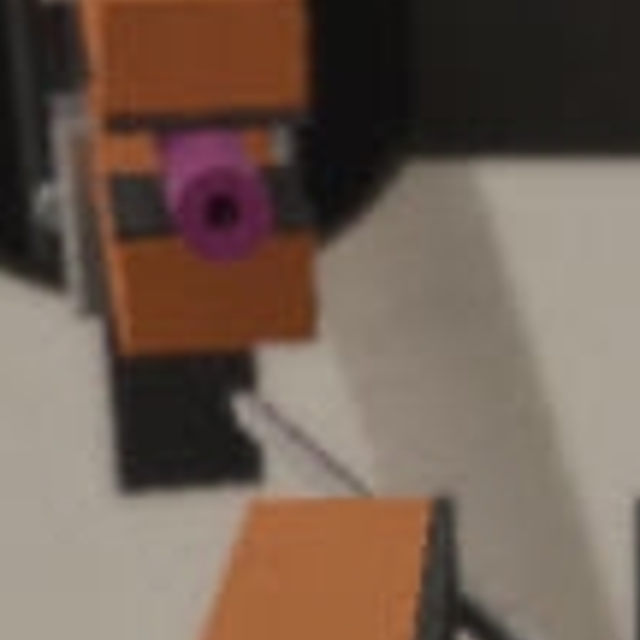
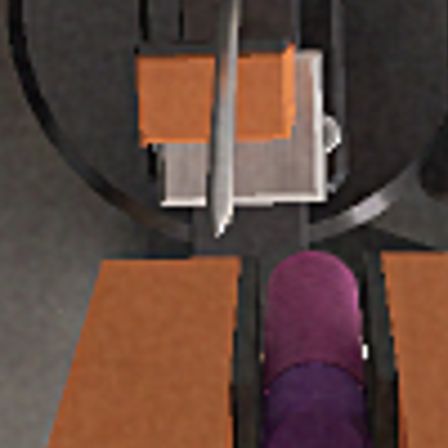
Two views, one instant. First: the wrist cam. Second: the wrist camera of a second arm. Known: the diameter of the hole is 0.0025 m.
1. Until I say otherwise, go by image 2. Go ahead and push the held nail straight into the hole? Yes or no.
No. Tilt the held nail's back end 11.9 degrees away from the camera, pivoting on its leading end. Move the held nail 6.9 mm right and 1.6 mm towards the camera. Then slide it straight in.

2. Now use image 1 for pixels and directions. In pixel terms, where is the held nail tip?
(237, 395)

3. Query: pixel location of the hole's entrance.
(223, 215)

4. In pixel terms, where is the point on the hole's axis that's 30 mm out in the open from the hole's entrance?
(269, 338)

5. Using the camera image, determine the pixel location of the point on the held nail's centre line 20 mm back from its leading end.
(351, 498)

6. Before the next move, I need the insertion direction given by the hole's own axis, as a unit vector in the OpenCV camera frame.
[-0.21, -0.39, 0.89]

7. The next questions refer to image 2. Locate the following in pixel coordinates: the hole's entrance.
(311, 294)

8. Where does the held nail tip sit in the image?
(217, 234)

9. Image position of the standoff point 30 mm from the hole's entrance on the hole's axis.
(308, 168)

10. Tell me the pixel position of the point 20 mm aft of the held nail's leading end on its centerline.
(223, 114)

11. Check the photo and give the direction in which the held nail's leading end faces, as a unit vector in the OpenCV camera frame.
[0.04, 0.59, -0.81]

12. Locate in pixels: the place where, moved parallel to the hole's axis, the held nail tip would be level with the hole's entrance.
(207, 311)

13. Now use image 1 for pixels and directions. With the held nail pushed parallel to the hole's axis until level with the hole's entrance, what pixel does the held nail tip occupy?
(215, 324)
